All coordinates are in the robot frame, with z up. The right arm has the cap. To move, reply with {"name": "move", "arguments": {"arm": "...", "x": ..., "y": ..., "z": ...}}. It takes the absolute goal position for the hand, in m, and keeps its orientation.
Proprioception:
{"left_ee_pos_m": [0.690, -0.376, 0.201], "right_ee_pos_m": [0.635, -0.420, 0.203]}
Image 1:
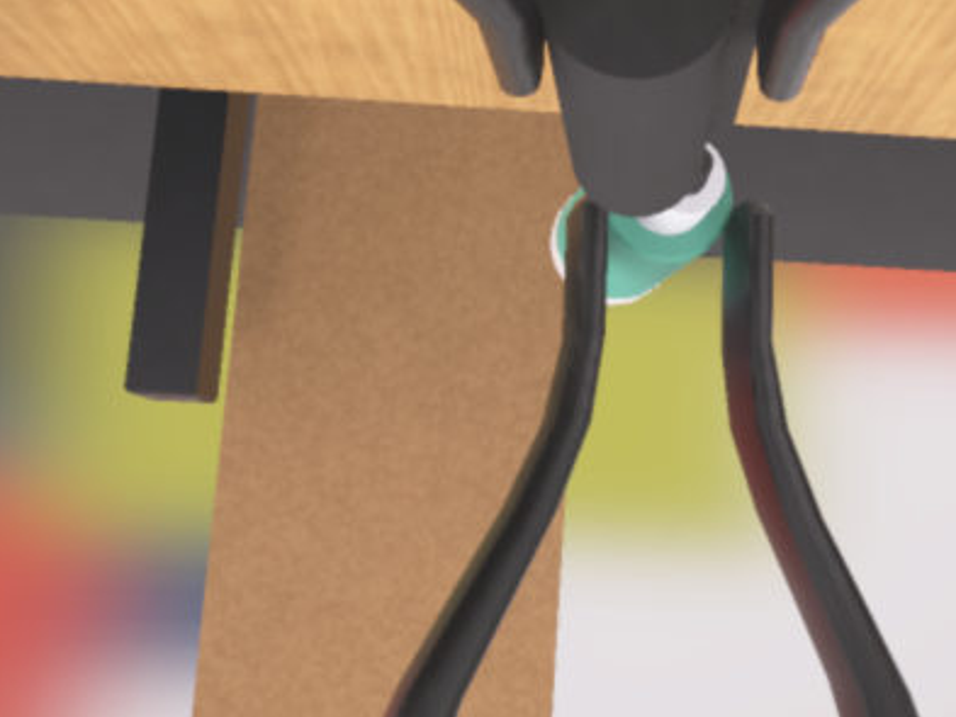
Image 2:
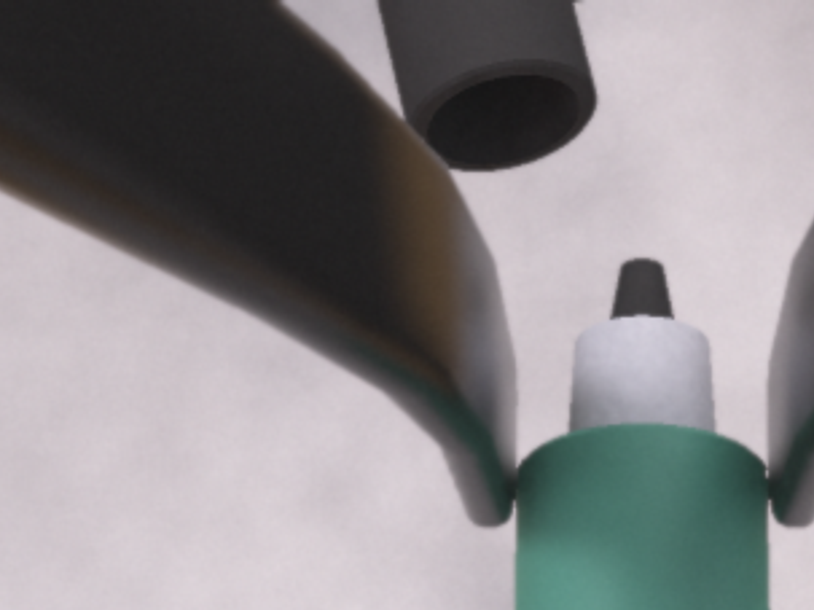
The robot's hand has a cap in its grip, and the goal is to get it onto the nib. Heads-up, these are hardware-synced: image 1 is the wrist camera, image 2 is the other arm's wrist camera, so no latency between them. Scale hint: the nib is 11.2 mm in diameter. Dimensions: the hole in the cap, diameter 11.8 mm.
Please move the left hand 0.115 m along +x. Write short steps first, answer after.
Now at [0.690, -0.376, 0.201]
Move by [0.115, 0.000, 0.000]
x: 0.690 + 0.115 = 0.805
y: -0.376 + 0.000 = -0.376
z: 0.201 + 0.000 = 0.201
Final answer: {"name": "move", "arguments": {"arm": "left", "x": 0.805, "y": -0.376, "z": 0.201}}
